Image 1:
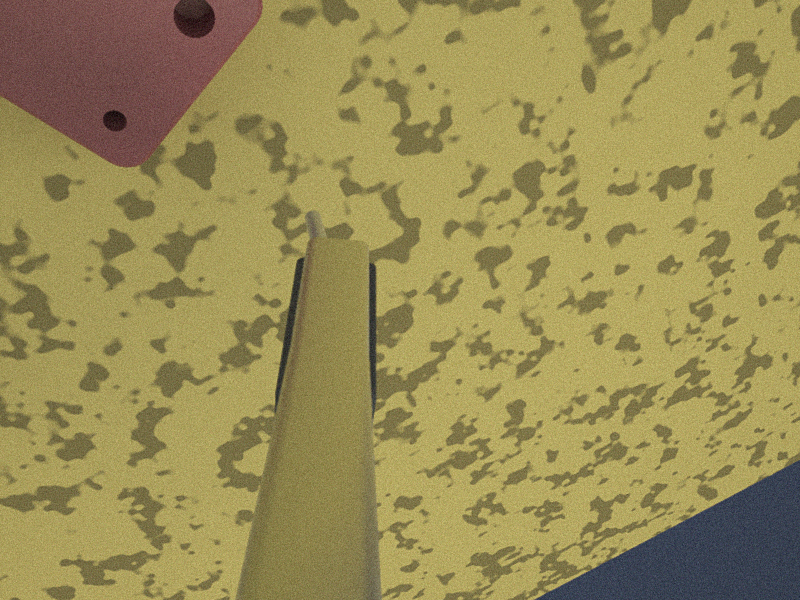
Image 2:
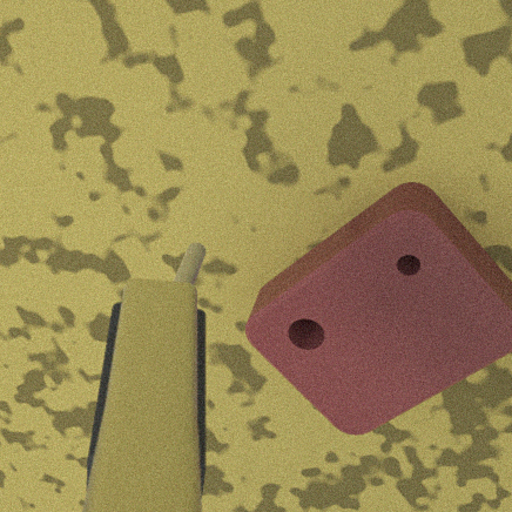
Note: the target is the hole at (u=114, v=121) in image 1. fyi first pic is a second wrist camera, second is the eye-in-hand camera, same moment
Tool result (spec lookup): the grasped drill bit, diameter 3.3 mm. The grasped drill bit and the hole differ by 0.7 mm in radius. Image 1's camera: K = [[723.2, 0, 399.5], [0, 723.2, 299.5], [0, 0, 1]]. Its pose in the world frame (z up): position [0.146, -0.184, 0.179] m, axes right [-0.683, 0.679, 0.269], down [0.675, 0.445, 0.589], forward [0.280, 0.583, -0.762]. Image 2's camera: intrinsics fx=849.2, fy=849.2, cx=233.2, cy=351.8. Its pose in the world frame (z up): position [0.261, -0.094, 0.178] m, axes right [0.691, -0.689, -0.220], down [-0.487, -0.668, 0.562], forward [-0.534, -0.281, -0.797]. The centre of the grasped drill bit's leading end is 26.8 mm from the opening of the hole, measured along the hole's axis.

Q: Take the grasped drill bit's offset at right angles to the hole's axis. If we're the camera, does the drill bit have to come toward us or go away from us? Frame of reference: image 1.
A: toward us
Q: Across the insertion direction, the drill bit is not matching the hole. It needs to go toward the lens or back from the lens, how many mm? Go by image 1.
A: Toward the lens, 13 mm.
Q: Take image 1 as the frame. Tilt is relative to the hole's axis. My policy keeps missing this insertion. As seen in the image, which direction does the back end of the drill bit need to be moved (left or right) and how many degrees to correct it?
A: Right, 3.1 degrees
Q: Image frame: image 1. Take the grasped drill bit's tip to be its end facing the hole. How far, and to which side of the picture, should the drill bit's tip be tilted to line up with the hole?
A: 3.1° to the left
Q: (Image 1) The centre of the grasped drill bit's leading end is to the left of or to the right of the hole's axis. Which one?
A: Right
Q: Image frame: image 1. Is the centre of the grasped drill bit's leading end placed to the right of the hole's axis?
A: Yes
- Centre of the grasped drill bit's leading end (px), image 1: (312, 216)
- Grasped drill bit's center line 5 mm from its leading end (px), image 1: (315, 229)
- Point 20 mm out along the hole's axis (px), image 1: (111, 163)
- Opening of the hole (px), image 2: (408, 265)
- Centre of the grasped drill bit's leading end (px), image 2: (197, 249)
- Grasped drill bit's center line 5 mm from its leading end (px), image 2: (191, 264)
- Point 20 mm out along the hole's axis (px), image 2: (402, 319)
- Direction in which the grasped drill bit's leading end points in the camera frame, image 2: [0.17, -0.59, 0.79]
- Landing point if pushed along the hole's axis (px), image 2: (231, 186)
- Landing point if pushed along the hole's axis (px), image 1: (292, 158)
